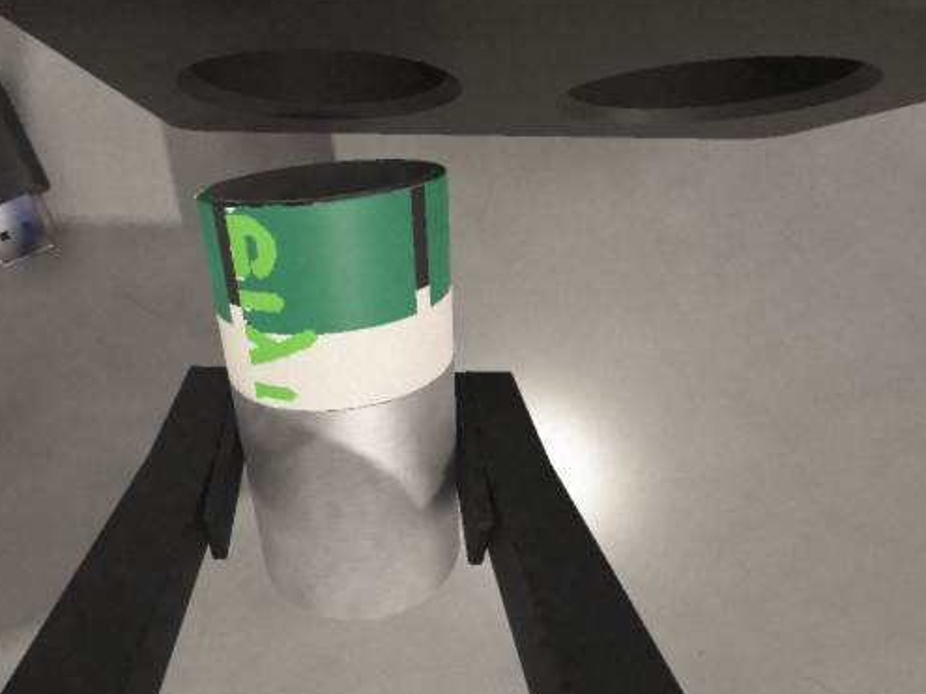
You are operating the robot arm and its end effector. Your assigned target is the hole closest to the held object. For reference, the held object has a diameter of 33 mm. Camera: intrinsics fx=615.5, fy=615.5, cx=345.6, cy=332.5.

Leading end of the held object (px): (320, 177)
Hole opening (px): (320, 92)
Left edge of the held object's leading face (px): (196, 190)
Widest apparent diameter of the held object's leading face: 254 px
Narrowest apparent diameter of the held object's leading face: 39 px
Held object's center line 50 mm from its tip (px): (355, 489)
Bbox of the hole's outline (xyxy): [192, 54, 447, 117]
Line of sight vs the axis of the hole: 77.1°
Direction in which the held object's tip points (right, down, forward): [-0.10, -0.92, -0.38]
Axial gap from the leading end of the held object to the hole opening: 11.4 mm
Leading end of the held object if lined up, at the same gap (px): (319, 179)
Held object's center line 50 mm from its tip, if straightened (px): (317, 534)
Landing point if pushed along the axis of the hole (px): (321, 86)
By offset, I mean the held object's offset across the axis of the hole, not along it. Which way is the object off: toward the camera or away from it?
Toward the camera, 3.0 mm.
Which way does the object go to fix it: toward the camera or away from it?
Away from the camera, 3.0 mm.
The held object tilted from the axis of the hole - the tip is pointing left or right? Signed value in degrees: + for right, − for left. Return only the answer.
-7.0
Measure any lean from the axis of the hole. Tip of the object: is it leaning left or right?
Left.
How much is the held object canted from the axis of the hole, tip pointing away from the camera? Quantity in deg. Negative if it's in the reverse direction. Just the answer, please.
-14.0
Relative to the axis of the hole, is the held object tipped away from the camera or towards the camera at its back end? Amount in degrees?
Away, 14.0°
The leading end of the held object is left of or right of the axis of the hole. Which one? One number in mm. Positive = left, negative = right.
-0.1
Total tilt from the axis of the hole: 15.7°
